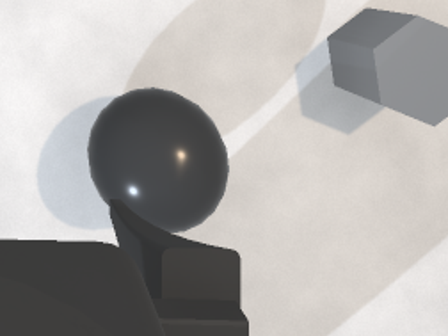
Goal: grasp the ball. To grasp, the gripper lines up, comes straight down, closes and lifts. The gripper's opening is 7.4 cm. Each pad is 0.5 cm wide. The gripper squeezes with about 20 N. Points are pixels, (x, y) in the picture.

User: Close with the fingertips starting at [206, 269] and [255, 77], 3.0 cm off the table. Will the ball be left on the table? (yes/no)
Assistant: yes
